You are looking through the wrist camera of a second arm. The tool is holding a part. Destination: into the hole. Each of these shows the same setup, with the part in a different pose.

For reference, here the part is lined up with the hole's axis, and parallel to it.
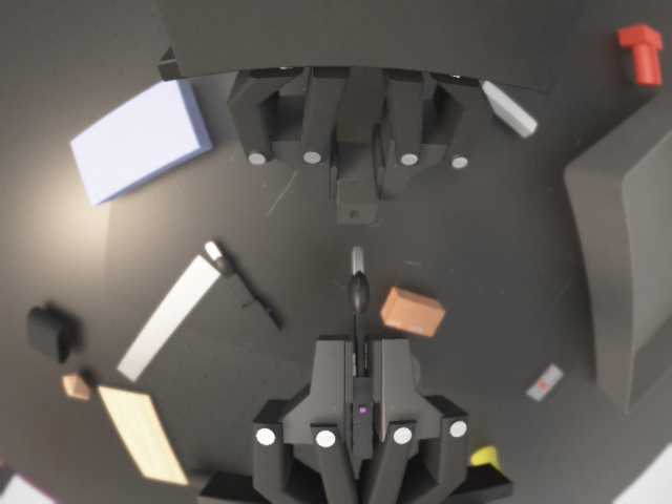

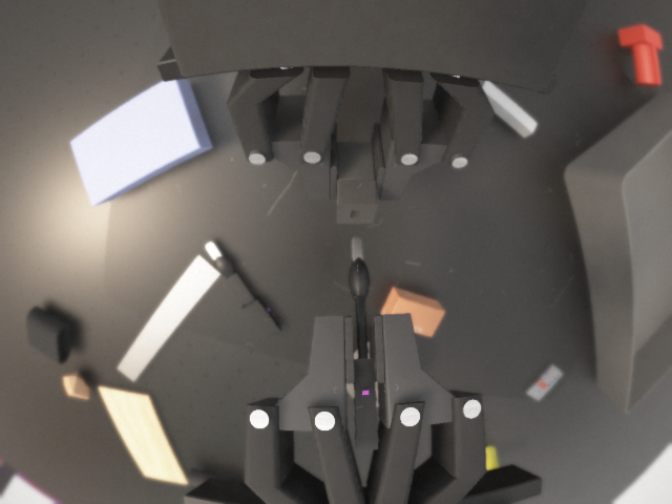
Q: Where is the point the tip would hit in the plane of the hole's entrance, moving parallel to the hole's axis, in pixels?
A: (355, 216)
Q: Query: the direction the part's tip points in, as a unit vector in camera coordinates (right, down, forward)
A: [-0.02, -0.87, 0.50]

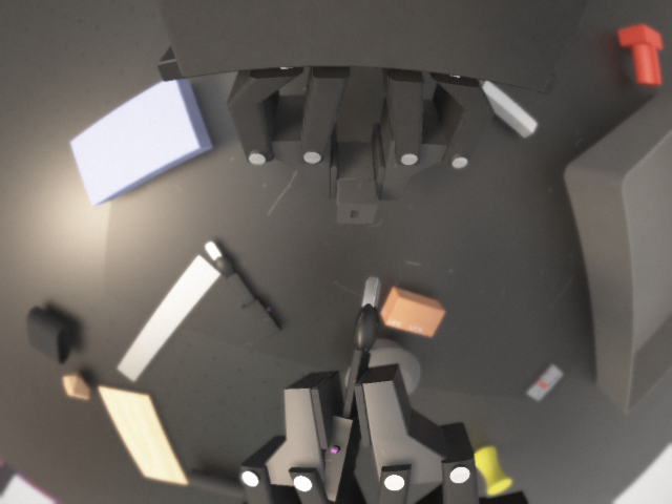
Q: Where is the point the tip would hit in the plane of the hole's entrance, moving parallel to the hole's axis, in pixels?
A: (371, 205)
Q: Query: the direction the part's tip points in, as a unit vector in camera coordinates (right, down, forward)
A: [0.19, -0.93, 0.33]

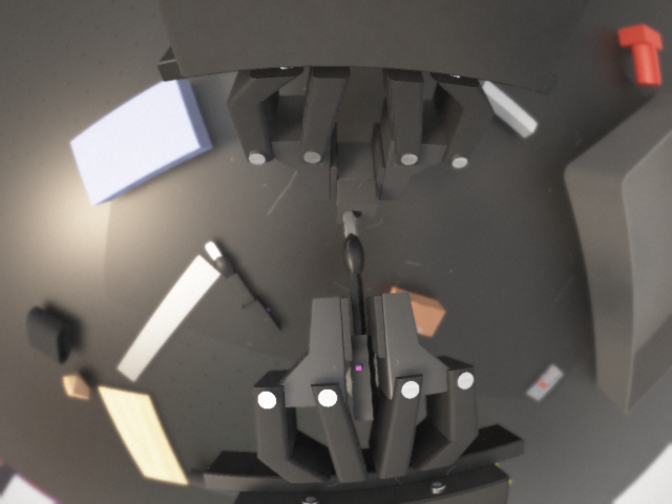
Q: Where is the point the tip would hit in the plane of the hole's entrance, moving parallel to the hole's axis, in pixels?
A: (349, 212)
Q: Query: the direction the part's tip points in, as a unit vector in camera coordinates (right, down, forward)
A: [-0.07, -0.94, 0.33]

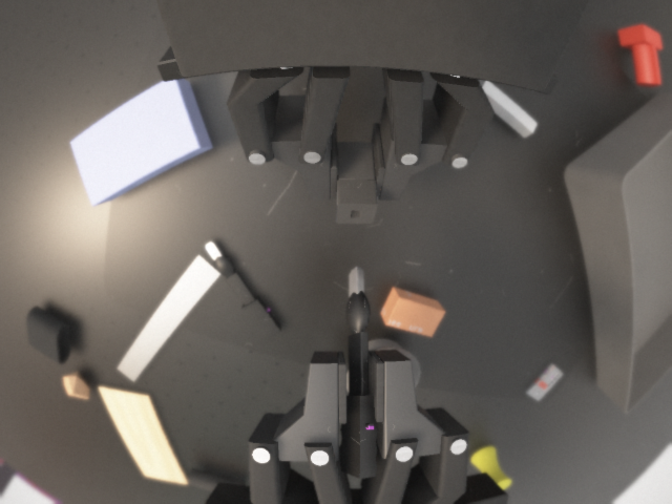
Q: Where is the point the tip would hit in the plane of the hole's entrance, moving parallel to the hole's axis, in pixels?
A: (355, 218)
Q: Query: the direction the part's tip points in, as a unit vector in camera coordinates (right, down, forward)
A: [0.01, -0.91, 0.42]

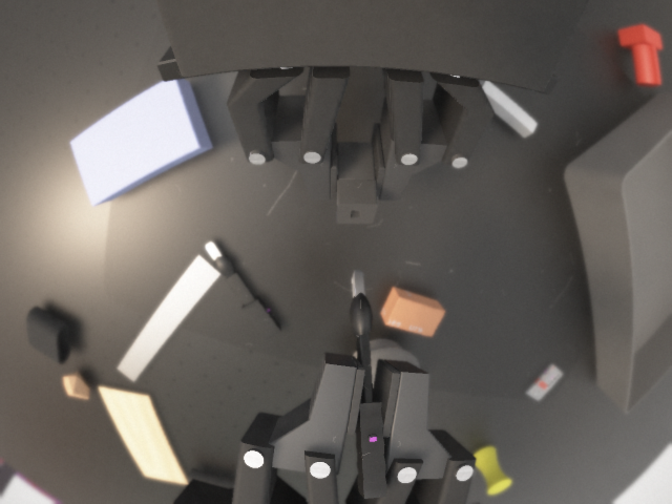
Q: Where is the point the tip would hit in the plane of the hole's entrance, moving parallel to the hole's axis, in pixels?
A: (355, 212)
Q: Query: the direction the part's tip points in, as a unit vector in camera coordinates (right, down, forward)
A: [-0.04, -0.84, 0.54]

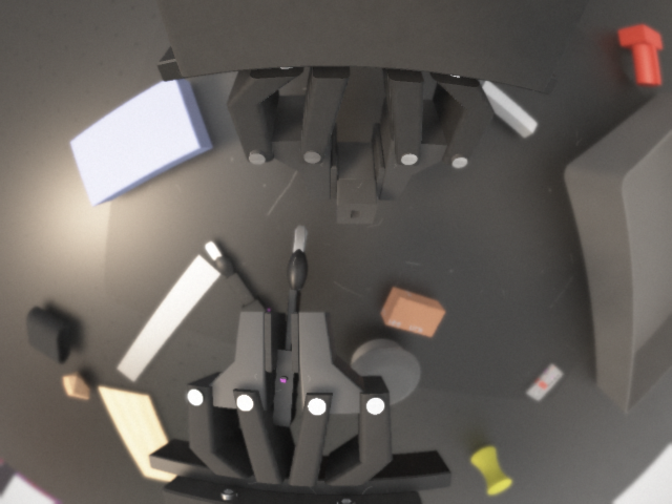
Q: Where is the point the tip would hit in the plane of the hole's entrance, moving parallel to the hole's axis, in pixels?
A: (302, 215)
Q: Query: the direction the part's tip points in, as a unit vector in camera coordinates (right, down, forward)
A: [0.08, -0.97, 0.22]

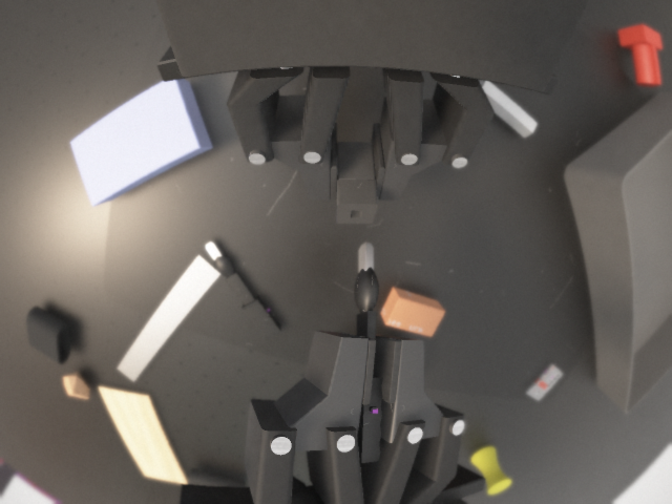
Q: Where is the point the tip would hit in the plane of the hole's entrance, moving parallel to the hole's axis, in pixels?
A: (365, 209)
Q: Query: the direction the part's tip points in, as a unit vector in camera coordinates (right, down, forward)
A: [0.04, -0.94, 0.33]
